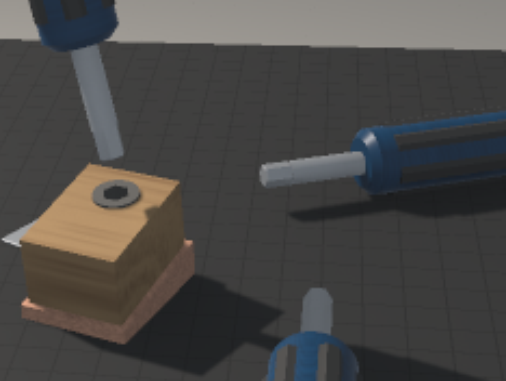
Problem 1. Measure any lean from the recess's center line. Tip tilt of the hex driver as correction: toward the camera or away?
As correction, the tip should be tilted 17° away from the camera.

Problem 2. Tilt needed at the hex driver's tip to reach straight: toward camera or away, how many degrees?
Away, 17°

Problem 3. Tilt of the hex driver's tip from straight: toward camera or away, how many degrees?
Toward, 17°

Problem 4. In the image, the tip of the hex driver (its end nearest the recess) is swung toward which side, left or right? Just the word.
right

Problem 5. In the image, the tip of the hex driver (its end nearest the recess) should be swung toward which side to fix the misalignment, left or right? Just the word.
left

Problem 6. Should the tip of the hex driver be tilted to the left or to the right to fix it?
The tip should be tilted to the left.
